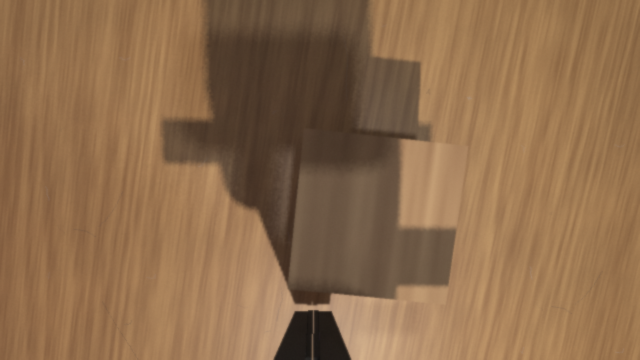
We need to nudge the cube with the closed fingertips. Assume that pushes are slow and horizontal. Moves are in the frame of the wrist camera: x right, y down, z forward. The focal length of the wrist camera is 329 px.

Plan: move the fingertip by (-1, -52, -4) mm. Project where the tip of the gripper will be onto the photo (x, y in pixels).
(311, 196)

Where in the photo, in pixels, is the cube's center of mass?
(364, 205)

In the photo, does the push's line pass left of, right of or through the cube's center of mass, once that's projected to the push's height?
Left of it

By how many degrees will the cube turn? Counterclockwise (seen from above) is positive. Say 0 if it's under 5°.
-23
